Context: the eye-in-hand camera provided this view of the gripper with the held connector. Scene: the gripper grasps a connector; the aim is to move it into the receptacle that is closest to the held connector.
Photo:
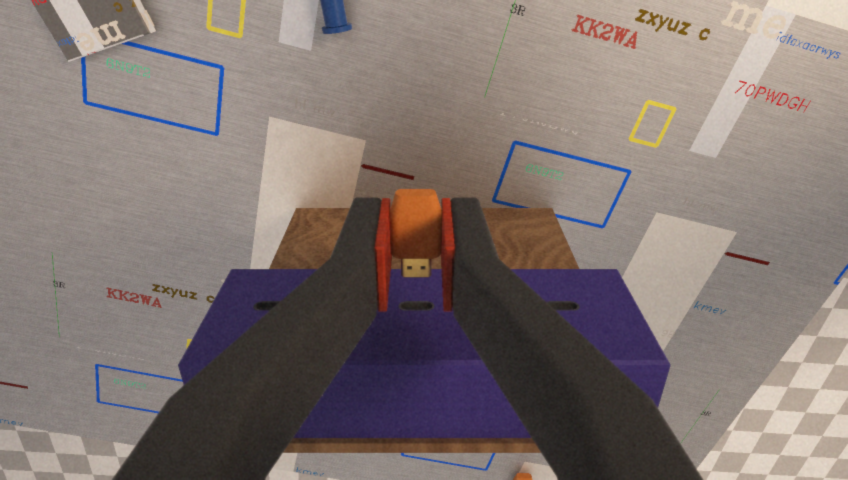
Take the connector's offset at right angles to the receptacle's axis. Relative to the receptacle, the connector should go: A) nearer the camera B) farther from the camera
B
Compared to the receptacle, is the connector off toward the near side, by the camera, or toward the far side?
Toward the near side, 1.7 mm.
